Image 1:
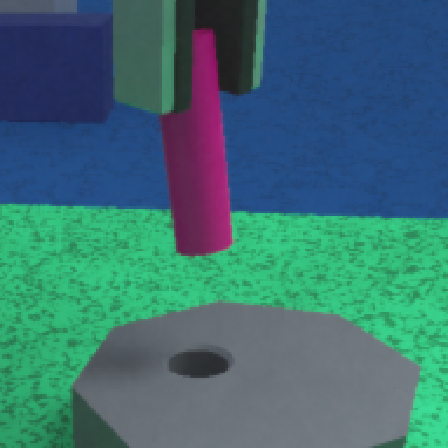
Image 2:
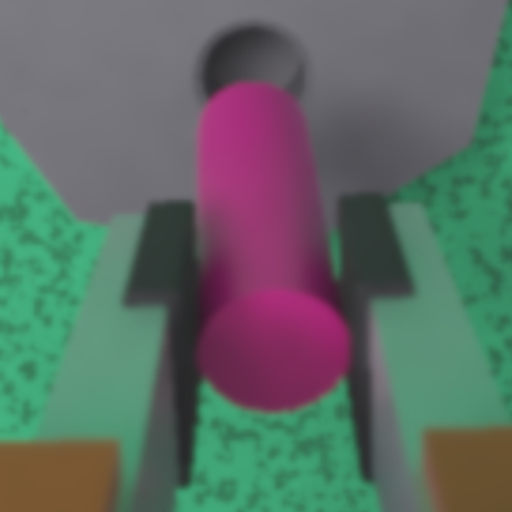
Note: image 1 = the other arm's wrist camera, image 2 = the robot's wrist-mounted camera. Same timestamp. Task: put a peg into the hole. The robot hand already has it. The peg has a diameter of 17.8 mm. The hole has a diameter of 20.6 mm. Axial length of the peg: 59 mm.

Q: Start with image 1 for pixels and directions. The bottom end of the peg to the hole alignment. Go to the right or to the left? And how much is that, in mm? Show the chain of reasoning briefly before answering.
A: Tip at [204, 246], hole at [198, 360]
Gap along the axis ≈ 39.3 mm
Pushed straight in, it lands at [199, 360]
Its miss has a component of 1.2 px to the right
Scale that way ≈ 3.0 px/mm
Offset = 1.2 / 3.0 = 0.4 mm
So: Left, 0.4 mm
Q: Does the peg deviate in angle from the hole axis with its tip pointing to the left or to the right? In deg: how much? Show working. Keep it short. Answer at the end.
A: Tip at [204, 246]
30 mm back along its center line: [193, 145]
If it were straight, that would be at [208, 147]
The difference has a component of 15.6 px to the left
At about 3.43 px/mm, that's 15.6 / 3.43 = 4.5 mm
Its back end leans asin(4.5 / 30) = 9° that way, so its tip points to the right
So: Right, 9°
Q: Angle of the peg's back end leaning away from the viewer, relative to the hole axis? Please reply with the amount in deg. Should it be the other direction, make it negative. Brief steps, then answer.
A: If it were straight, the peg would be seen about 68° from end-on
It's seen about 74° from end-on
Its back end leans 74 - 68 = 6° away from the viewer, so its tip points toward the viewer
So: 6
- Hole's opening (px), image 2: [253, 79]
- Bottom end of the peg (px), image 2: [252, 132]
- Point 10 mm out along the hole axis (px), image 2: [253, 92]
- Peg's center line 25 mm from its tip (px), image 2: [260, 208]
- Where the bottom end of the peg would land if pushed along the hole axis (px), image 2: [253, 77]
